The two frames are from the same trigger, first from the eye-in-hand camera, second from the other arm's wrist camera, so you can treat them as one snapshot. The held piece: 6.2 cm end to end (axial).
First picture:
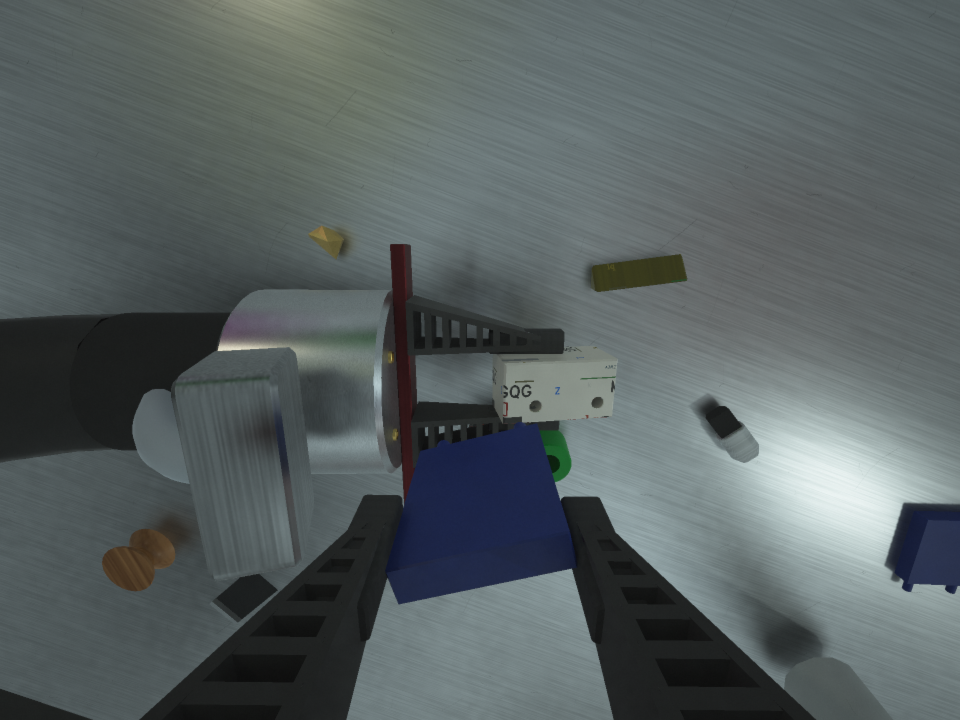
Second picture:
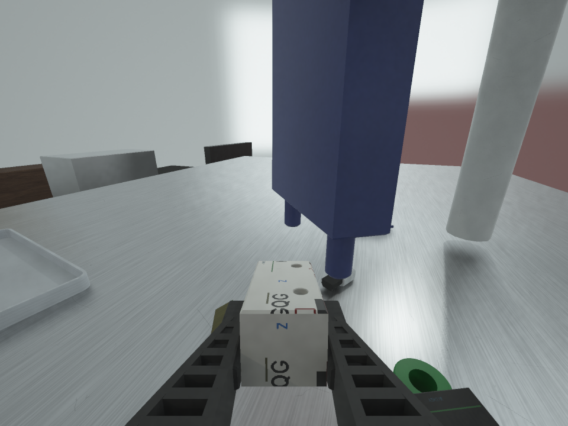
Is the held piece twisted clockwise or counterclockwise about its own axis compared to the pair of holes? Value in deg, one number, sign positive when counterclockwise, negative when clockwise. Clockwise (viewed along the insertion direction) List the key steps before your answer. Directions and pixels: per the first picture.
Across its leading end, its midline runs from (438, 446) to (526, 425)
Matched to the pair of holes, that would run from (436, 436) to (527, 436)
So it's rolled about 15° counterclockwise
Answer: 15
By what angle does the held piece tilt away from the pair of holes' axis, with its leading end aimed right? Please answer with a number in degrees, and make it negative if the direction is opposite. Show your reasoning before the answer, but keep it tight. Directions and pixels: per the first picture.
Leading end at (481, 436)
50 mm back along its center line: (481, 532)
If it were straight, that would be at (515, 528)
The difference has a component of 34.0 px left
At about 4.08 px/mm, that's 34.0 / 4.08 = 8.3 mm
Its back end leans asin(8.3 / 50) = 10° that way, so its leading end points right
Answer: 10
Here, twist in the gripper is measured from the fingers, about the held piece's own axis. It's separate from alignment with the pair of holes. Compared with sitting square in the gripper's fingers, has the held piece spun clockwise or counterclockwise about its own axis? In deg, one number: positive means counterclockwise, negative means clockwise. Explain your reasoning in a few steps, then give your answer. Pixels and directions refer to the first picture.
Across its leading end, its midline runs from (438, 446) to (526, 425)
Square in the fingers, that would run from (436, 436) to (527, 436)
So it's rolled about 15° counterclockwise
Answer: 15
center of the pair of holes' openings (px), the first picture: (566, 404)
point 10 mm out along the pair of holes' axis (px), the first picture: (575, 413)
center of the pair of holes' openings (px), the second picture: (298, 276)
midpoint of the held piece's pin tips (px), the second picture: (309, 243)
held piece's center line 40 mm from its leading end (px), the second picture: (319, 51)
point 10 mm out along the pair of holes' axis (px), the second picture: (298, 253)
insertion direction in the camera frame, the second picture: [0.00, 0.99, 0.11]
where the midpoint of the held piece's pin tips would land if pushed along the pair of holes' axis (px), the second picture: (308, 339)
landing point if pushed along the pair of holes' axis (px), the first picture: (472, 410)
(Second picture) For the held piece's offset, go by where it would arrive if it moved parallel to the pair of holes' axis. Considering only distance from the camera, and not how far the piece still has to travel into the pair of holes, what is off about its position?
It is too close to the camera
